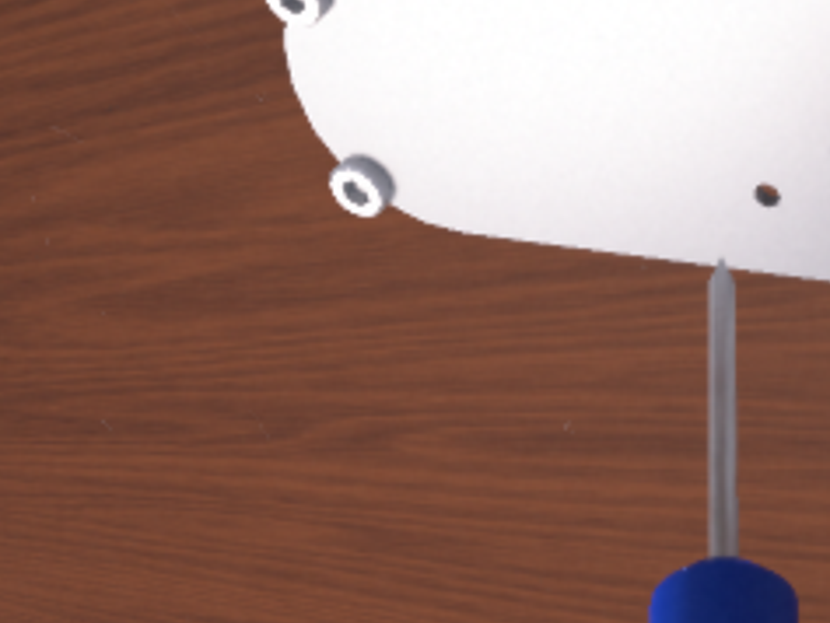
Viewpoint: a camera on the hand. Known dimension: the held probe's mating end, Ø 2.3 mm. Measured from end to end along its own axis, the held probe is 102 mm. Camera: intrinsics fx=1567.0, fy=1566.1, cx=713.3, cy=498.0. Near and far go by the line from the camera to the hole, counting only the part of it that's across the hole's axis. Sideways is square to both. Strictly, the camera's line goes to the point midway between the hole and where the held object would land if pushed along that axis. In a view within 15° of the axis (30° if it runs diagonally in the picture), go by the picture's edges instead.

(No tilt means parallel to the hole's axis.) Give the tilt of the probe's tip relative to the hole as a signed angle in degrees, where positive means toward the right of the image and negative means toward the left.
-19.4°
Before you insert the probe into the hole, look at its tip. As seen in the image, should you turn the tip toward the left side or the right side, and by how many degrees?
The right side, 19.4 degrees
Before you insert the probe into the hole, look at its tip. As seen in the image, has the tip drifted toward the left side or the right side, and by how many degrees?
The left side, 19.4 degrees
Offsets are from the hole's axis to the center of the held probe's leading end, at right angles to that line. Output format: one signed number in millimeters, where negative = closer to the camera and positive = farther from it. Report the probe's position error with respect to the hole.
-1.7
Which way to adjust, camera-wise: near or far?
Far.
